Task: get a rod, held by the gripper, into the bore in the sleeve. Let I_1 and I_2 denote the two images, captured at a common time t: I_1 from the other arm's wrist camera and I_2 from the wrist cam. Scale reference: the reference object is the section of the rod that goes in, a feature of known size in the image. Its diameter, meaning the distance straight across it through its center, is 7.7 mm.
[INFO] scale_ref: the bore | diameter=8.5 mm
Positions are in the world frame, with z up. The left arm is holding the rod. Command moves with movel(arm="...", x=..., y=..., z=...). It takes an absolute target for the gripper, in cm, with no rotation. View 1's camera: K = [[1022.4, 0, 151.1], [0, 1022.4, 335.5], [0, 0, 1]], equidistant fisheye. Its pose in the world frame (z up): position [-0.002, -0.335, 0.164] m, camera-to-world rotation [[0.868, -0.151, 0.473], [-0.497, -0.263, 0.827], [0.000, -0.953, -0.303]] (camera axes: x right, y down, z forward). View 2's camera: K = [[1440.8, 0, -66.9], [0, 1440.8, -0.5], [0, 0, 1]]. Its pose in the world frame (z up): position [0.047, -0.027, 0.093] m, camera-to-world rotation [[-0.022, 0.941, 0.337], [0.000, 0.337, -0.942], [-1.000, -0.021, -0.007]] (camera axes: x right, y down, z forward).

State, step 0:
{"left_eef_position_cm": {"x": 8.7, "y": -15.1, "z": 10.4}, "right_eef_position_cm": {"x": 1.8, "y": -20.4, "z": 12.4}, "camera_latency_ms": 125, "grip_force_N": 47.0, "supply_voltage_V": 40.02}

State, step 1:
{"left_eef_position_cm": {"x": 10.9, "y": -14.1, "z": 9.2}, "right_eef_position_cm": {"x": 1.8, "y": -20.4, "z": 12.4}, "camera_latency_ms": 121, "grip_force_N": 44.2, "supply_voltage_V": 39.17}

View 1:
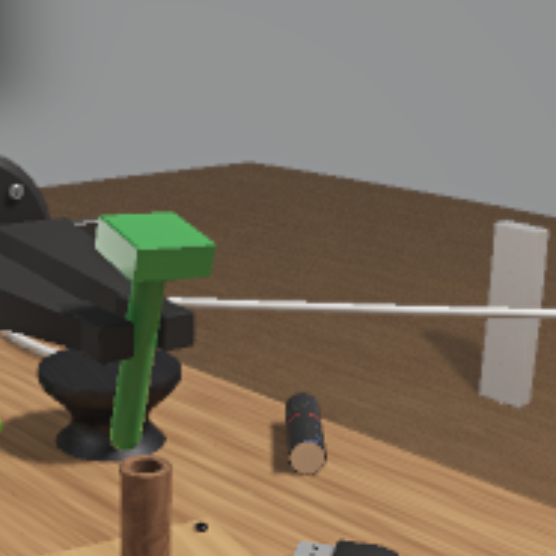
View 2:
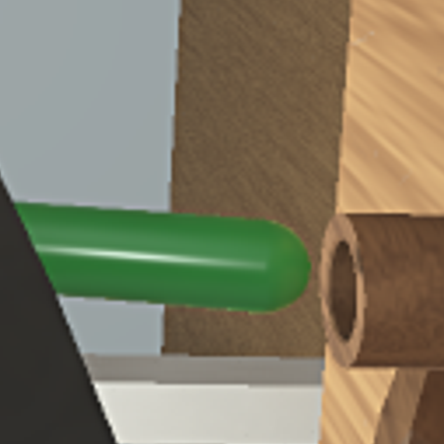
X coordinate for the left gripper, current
10.9

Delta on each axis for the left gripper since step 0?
{"x": 2.2, "y": 1.0, "z": -1.2}

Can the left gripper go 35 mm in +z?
movel(arm="left", x=10.9, y=-14.1, z=12.7)
